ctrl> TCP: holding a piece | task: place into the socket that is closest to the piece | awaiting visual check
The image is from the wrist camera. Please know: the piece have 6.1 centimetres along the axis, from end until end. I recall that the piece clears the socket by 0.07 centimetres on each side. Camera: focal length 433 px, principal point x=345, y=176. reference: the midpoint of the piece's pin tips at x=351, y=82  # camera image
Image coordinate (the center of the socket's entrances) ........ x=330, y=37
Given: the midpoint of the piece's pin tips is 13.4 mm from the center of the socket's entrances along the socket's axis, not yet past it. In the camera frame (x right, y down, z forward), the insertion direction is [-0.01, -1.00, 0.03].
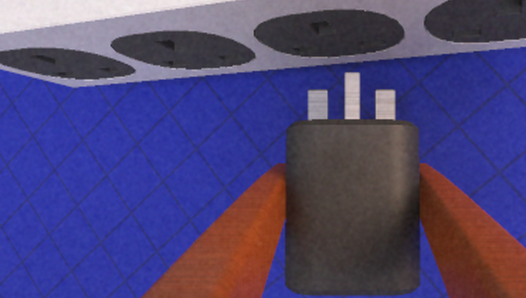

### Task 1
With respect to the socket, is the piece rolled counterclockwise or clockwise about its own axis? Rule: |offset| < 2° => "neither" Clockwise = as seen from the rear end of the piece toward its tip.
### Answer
Clockwise
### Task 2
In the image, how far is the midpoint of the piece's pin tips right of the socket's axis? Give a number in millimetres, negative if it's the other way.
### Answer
7
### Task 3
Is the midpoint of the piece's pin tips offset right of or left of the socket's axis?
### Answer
Right
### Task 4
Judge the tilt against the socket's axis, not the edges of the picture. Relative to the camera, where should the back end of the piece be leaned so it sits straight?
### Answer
Away from the camera
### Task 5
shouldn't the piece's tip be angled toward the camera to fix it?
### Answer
yes
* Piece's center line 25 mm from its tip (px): x=351, y=163
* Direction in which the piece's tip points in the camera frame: [0.00, -1.00, 0.06]
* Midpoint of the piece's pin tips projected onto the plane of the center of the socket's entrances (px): x=351, y=39
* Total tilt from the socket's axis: 2.0°
